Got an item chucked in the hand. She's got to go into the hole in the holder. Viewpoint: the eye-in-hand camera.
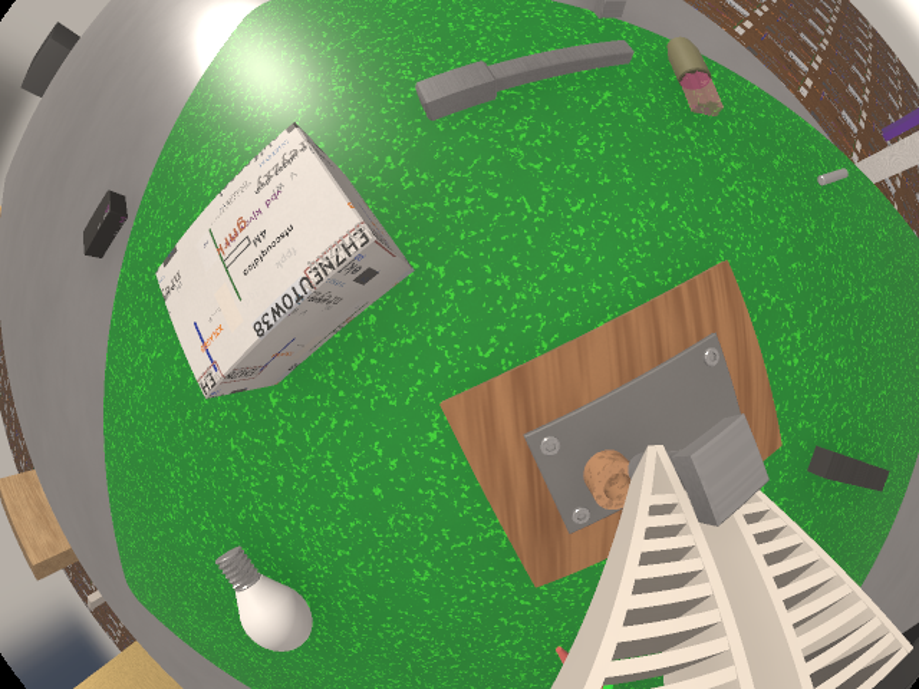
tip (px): x=642, y=468

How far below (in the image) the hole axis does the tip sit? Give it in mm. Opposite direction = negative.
-10.3
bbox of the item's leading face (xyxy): [627, 453, 655, 484]
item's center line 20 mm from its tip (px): x=691, y=469
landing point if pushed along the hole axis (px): x=621, y=449
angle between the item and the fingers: 49°
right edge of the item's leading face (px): x=655, y=467

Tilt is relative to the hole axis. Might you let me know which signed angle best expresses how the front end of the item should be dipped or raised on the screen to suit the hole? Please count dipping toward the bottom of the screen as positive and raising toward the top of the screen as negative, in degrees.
-19°

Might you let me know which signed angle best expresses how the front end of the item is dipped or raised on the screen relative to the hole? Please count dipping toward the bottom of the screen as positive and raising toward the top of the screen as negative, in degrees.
+19°
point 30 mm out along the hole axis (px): x=665, y=546
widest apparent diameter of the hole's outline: 30 px
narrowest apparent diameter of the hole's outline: 24 px
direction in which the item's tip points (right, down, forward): [0.04, 0.33, 0.94]
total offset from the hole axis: 10.3 mm
